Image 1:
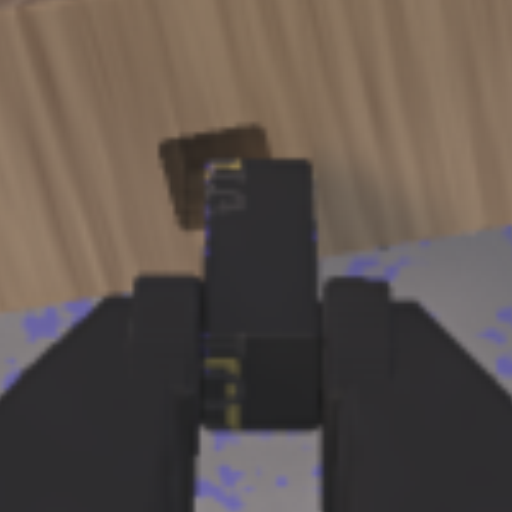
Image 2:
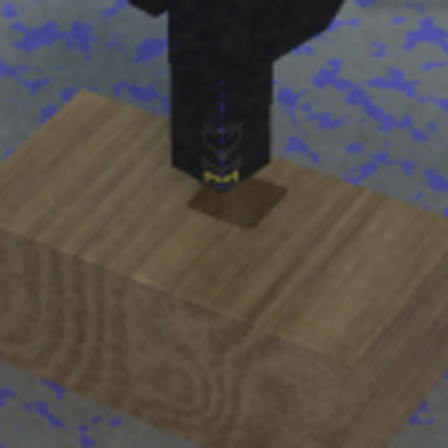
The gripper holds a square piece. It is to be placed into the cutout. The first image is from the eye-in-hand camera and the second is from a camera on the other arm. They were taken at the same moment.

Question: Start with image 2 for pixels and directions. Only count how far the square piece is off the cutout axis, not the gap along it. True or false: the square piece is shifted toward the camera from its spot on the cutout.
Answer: False

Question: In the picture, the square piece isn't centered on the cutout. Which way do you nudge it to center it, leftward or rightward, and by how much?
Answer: Rightward, 2 mm

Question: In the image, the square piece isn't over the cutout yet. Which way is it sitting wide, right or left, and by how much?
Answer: Left, 2 mm

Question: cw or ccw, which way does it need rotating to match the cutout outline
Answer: ccw
